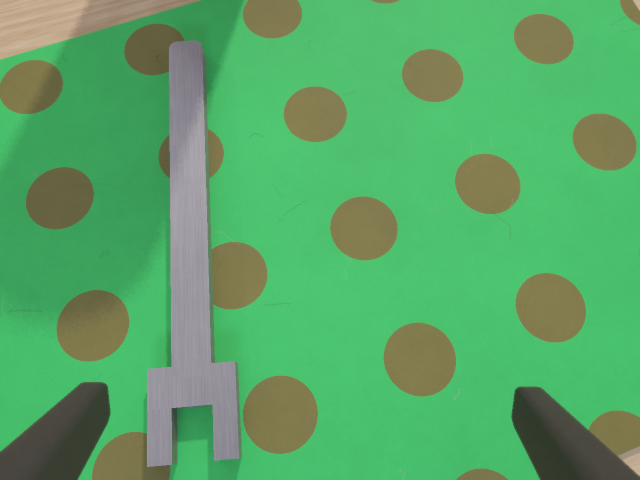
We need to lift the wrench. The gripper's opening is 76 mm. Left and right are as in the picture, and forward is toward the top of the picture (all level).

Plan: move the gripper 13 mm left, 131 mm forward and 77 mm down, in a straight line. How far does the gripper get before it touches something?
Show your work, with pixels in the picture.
Path of the gripper's tip: [311, 402] to [279, 58]
Height above the table: 99 mm to 21 mm
Nothing is in the way.
Answer: All the way

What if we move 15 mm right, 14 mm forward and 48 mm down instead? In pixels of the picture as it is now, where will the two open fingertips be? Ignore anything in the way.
[227, 353] and [501, 356]

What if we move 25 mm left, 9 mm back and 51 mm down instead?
[78, 440] and [361, 443]

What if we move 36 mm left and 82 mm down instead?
[83, 408] and [316, 411]

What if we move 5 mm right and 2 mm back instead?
[133, 412] and [539, 416]

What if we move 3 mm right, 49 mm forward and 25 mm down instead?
[175, 205] and [471, 209]

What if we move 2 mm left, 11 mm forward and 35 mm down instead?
[152, 357] and [452, 361]
